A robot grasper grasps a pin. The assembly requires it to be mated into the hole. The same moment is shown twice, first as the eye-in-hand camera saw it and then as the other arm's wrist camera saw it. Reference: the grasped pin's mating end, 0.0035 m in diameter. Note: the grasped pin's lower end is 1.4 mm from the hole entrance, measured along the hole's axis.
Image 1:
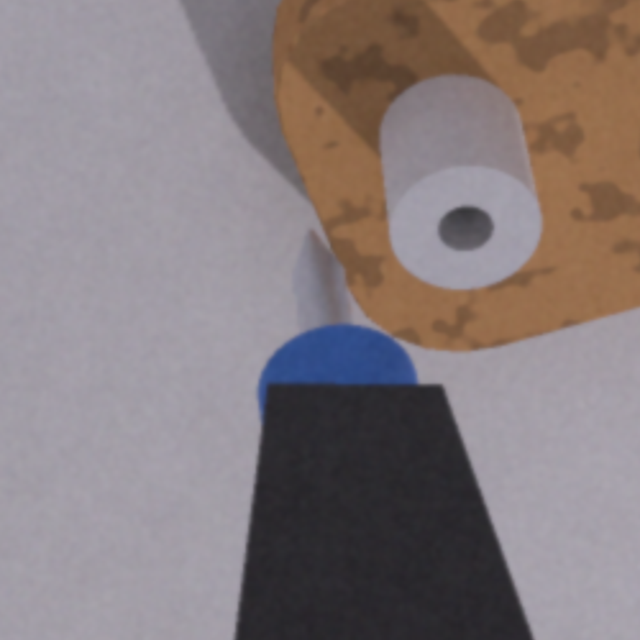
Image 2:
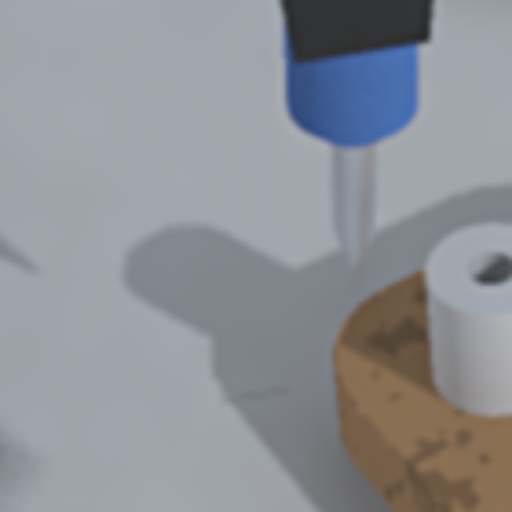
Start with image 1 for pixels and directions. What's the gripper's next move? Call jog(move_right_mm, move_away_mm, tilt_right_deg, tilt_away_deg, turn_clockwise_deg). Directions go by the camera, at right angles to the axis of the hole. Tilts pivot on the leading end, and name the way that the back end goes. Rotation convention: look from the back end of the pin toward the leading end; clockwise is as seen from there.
jog(10.6, 2.2, -4, 1, 0)
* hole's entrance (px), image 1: (465,228)
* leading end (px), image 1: (310,231)
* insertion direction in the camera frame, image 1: [-0.01, -0.55, 0.84]
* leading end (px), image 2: (355,274)
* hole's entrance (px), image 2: (491,268)
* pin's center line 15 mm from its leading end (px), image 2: (353,127)
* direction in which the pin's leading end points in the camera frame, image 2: [-0.07, 0.79, 0.60]
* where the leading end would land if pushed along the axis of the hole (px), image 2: (357,287)
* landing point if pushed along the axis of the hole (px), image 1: (309,219)

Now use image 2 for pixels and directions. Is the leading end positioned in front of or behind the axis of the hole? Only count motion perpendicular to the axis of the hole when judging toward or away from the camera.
in front
